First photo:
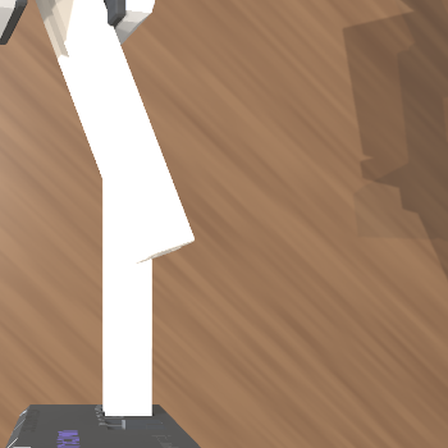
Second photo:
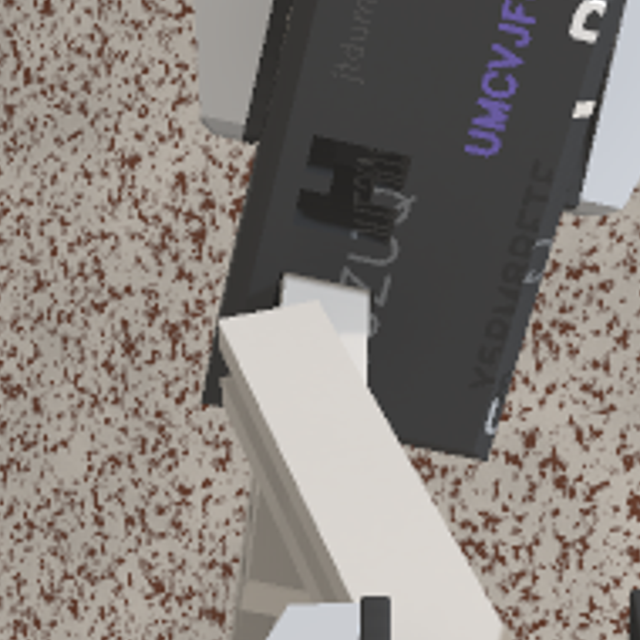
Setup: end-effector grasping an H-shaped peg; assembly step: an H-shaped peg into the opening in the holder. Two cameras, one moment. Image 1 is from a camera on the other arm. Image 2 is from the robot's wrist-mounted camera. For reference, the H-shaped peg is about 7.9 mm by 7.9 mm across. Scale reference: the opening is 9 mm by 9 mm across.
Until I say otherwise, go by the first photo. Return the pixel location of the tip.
[164, 253]

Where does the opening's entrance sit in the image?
[134, 424]

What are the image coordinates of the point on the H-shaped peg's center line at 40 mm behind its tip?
[78, 26]

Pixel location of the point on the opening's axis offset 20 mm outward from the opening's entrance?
[133, 296]

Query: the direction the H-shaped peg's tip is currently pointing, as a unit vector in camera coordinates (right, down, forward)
[0.35, 0.94, -0.06]

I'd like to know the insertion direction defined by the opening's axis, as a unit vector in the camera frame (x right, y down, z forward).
[0.00, 1.00, -0.04]

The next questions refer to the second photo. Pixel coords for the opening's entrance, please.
[351, 190]

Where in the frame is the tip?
[269, 351]

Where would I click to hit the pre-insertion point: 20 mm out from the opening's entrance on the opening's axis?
[346, 291]

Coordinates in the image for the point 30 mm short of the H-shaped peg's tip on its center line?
[399, 607]

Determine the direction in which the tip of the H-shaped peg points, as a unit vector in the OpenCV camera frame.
[-0.35, -0.45, 0.82]

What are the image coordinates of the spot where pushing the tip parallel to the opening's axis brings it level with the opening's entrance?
[288, 206]

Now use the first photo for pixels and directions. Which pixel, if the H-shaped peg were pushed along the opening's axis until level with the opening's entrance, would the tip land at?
[165, 421]

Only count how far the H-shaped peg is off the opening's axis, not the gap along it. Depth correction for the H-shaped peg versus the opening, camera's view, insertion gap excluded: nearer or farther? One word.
nearer

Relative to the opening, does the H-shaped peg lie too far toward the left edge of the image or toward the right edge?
It lies too far toward the right edge.

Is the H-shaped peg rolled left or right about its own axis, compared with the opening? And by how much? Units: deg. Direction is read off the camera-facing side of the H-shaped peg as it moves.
Right, 14.8°
